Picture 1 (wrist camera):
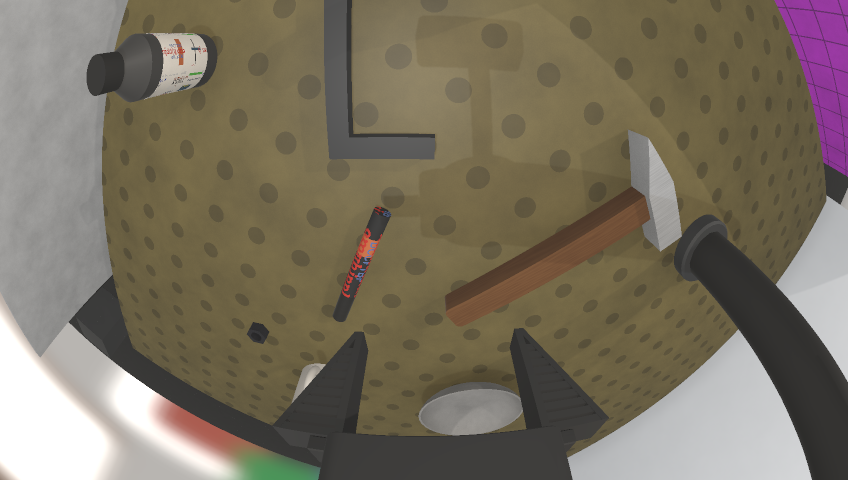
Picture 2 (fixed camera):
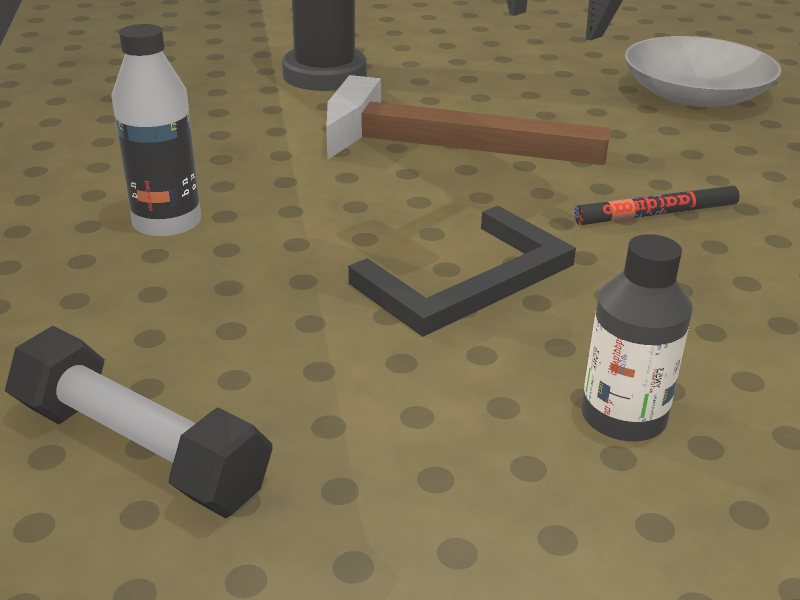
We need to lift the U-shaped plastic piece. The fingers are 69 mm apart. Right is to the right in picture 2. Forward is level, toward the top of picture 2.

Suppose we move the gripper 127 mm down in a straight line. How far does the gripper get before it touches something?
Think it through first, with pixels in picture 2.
Path of the gripper's tip: [554, 25] to [538, 179]
Height above the table: 150 mm to 23 mm
Nothing is in the way.
Answer: All the way
